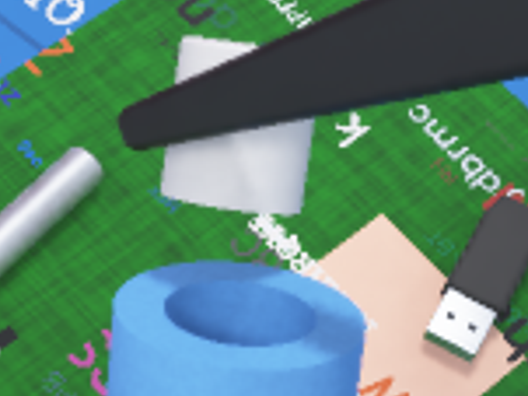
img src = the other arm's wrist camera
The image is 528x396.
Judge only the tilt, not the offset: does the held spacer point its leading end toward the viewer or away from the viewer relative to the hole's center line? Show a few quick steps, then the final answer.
If it were straight, the held spacer would be seen about 69° from end-on
It's seen about 84° from end-on
Its tail end leans 84 - 69 = 15° away from the viewer, so its leading end points toward the viewer
Final answer: Toward
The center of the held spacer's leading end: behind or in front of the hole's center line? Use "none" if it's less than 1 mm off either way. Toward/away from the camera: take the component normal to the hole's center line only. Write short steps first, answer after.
Leading end at (230, 202), hole at (240, 312)
Gap along the axis ≈ 6.1 mm
Pushed straight in, it lands at (224, 257)
Its miss has a component of 52.7 px away from the viewer
Scale that way ≈ 4.07 px/mm
Offset = 52.7 / 4.07 = 12.9 mm
Final answer: Behind
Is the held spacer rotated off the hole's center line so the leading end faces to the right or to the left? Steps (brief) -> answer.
Leading end at (230, 202)
10 mm back along its center line: (244, 103)
If it were straight, that would be at (240, 108)
The difference has a component of 3.7 px to the right
At about 10.02 px/mm, that's 3.7 / 10.02 = 0.4 mm
Its tail end leans asin(0.4 / 10) = 2° that way, so its leading end points to the left
Final answer: Left
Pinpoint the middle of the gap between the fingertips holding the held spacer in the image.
(205, 107)
